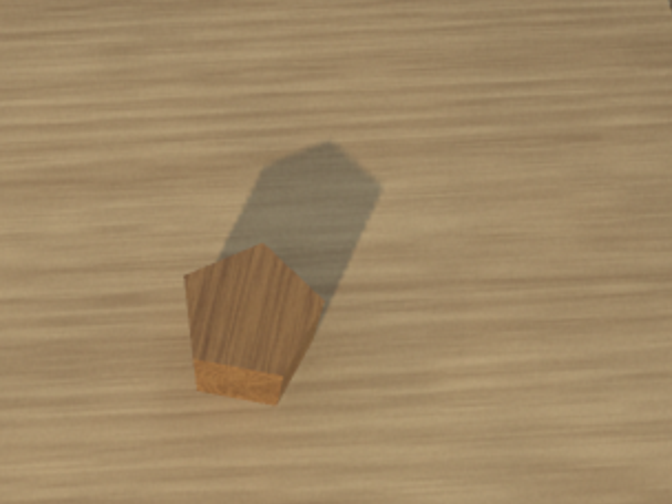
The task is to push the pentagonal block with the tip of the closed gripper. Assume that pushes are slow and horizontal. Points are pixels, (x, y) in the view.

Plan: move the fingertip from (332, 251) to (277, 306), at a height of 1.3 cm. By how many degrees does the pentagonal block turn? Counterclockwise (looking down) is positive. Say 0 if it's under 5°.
0
